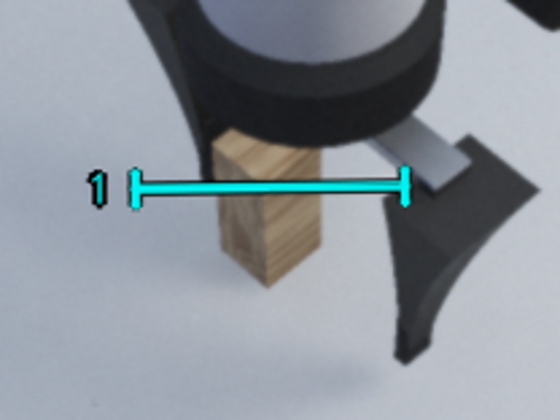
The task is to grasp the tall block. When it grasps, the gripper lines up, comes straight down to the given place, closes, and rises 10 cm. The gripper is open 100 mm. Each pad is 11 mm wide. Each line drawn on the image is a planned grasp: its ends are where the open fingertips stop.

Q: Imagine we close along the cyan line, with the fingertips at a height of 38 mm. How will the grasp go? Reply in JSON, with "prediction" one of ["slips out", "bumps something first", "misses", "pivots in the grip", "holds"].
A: {"prediction": "holds"}
